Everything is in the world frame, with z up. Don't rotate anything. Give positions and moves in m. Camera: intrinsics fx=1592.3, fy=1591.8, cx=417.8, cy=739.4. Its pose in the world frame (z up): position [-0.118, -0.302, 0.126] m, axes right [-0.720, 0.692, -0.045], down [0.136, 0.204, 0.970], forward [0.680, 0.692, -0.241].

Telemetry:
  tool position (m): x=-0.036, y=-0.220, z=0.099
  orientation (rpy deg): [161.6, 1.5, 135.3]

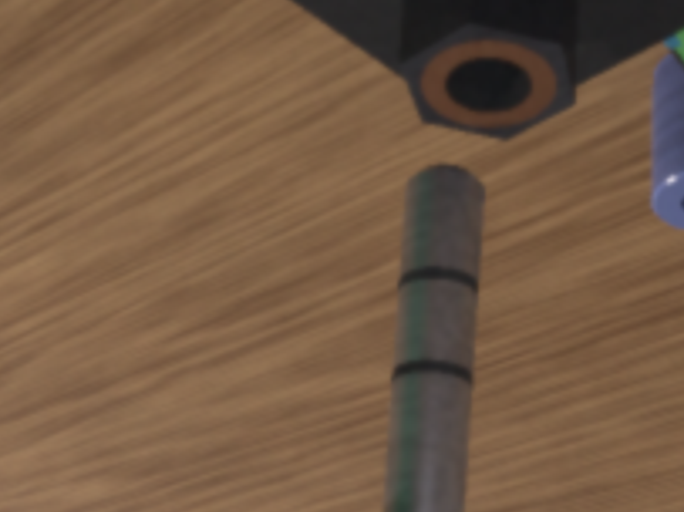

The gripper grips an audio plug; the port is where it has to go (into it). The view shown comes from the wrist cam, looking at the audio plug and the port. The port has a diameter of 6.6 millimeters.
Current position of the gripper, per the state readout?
x=-0.036, y=-0.220, z=0.099
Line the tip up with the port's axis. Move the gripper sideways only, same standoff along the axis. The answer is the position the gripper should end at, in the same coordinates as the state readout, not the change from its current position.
x=-0.044, y=-0.224, z=0.099
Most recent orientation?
[161.6, 1.5, 135.3]
